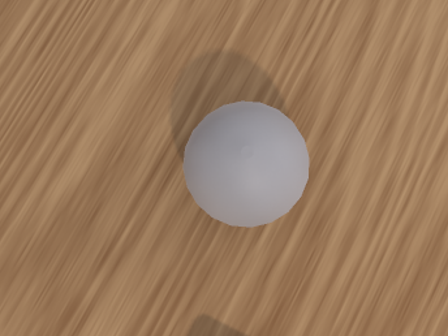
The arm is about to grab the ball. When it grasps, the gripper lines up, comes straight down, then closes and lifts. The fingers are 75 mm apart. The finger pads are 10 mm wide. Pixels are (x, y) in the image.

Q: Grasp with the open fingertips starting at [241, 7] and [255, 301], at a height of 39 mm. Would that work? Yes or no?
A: No
